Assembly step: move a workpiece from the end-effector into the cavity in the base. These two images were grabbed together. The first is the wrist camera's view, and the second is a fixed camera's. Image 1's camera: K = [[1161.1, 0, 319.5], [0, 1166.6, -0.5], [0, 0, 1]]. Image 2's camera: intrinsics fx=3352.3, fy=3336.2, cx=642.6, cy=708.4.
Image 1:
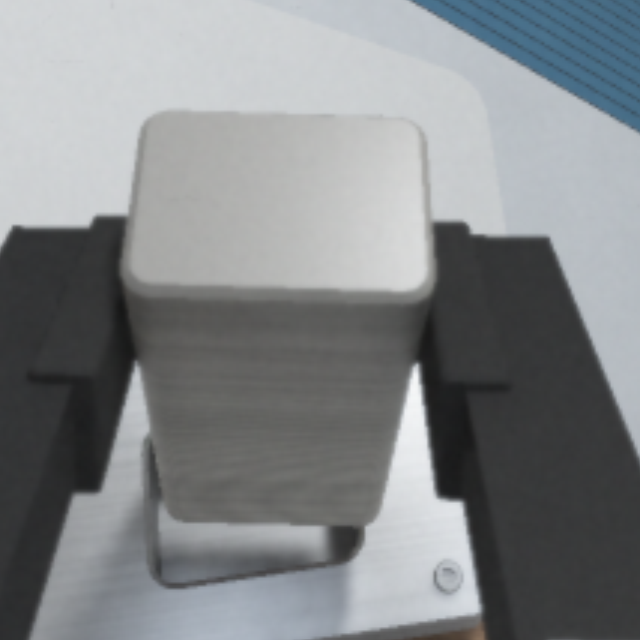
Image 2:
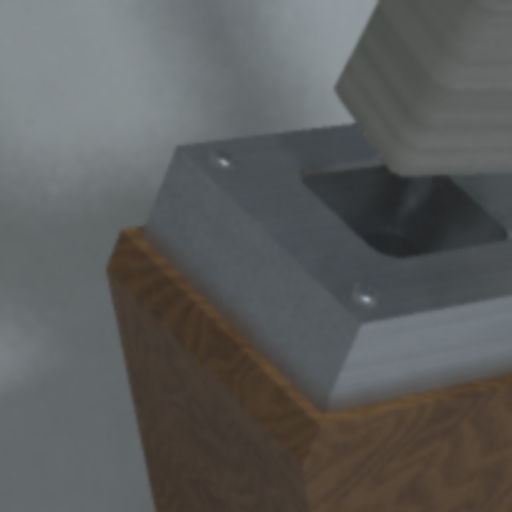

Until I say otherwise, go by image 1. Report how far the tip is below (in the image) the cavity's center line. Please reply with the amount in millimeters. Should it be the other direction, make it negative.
-2.4
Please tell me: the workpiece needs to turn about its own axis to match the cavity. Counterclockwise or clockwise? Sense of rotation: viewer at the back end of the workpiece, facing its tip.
counterclockwise
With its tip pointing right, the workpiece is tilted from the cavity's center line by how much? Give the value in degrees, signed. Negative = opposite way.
-1
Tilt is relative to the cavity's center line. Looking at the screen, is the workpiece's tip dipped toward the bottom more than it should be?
Yes
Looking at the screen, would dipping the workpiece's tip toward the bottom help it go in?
No
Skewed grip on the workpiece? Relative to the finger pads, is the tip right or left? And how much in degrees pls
left, 1°
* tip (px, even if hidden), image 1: [275, 447]
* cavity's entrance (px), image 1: [251, 490]
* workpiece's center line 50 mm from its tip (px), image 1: [278, 290]
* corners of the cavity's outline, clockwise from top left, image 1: [146, 430], [340, 403], [362, 554], [154, 585]
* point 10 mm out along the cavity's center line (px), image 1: [249, 475]
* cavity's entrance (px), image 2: [408, 203]
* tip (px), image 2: [435, 131]
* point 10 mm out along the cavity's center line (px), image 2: [430, 155]
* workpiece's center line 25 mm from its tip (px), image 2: [498, 12]
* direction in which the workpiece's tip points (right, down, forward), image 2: [-0.44, 0.65, 0.61]
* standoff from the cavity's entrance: 16.5 mm
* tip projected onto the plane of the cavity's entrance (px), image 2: [398, 213]
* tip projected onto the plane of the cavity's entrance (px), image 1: [275, 474]
